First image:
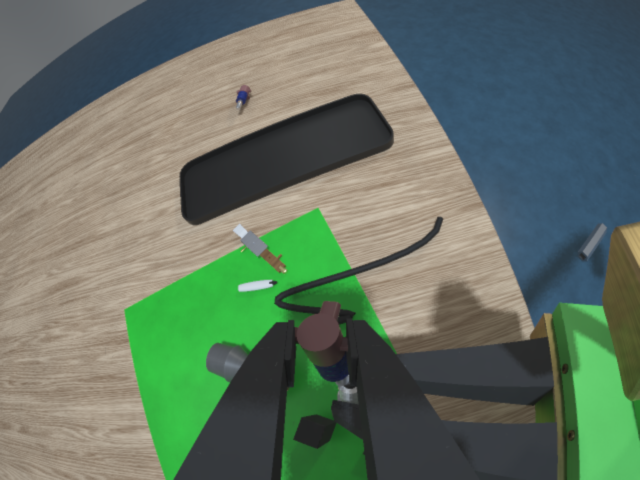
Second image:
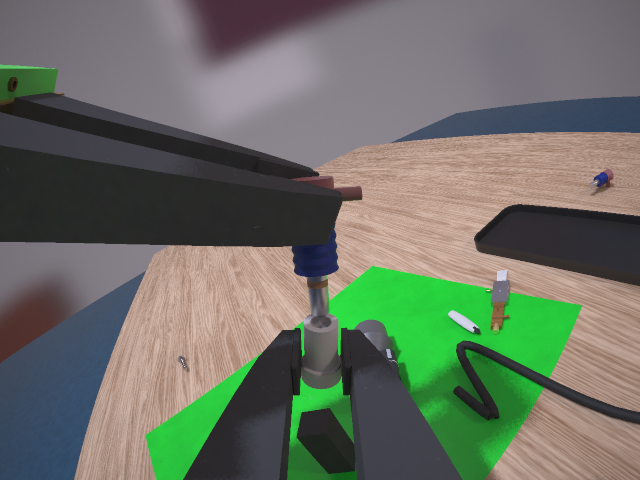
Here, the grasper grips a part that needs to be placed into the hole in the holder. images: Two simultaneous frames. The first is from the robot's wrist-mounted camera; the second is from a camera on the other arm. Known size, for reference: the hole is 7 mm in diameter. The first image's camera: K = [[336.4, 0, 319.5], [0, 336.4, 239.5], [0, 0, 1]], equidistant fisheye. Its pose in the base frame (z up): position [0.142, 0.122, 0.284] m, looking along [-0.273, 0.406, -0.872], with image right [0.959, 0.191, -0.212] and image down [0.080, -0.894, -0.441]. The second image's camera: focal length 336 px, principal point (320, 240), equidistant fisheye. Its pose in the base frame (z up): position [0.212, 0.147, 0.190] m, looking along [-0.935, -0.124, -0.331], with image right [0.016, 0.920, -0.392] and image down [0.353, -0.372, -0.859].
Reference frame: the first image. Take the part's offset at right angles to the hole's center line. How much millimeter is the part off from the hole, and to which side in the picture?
3 mm to the left
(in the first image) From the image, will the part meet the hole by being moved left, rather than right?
No
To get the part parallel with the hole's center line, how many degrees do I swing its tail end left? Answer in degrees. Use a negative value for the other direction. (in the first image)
-7.2
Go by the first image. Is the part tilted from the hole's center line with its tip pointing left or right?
right
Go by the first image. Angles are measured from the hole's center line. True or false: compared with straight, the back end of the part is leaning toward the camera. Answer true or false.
true
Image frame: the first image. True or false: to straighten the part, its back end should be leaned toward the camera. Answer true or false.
false
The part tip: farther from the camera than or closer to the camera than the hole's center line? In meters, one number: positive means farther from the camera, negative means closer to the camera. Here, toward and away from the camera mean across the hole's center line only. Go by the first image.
0.001
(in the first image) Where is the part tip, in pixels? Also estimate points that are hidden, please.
(342, 380)
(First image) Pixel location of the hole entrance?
(350, 382)
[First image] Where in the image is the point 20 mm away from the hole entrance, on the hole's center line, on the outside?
(347, 361)
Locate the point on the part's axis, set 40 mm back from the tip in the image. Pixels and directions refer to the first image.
(320, 337)
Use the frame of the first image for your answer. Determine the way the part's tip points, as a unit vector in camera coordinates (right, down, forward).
[0.24, 0.71, 0.67]
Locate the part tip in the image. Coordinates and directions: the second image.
(320, 313)
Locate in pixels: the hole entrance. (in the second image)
(320, 322)
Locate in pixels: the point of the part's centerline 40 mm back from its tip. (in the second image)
(309, 191)
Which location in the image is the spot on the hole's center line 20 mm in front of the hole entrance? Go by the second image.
(320, 265)
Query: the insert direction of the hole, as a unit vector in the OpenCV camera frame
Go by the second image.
[0.01, 0.94, 0.35]
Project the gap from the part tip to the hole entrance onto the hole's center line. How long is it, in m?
0.001 m
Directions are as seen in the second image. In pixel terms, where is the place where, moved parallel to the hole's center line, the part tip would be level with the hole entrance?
(320, 315)
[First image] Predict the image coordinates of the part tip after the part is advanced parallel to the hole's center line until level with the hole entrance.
(342, 381)
